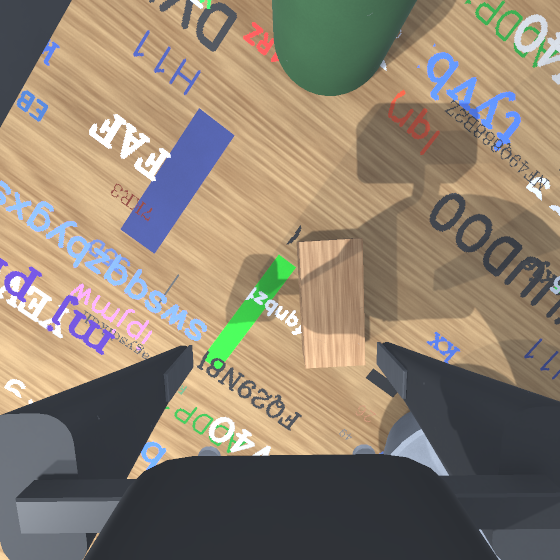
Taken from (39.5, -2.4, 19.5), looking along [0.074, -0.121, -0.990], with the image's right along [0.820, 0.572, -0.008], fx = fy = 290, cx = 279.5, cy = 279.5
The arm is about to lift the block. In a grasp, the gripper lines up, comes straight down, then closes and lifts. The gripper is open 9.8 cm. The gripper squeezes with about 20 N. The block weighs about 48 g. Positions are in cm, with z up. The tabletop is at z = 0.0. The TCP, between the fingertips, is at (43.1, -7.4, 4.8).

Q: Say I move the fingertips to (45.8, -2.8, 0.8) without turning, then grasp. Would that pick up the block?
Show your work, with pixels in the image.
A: Open fingertips: (282, 300) and (432, 297)
Their height above the table: 0.8 cm
Way in: clear.
The fingers overlap it by 2.1 cm from their tips.
Width at the pads: 3.5 cm
Once gripped, the pads press on it head-on.
Weight: about 48 g
Center of mass: (329, 300), 0.1 cm horizontally from the middle of where it's gripped
The pads can hold that.
Answer: Yes
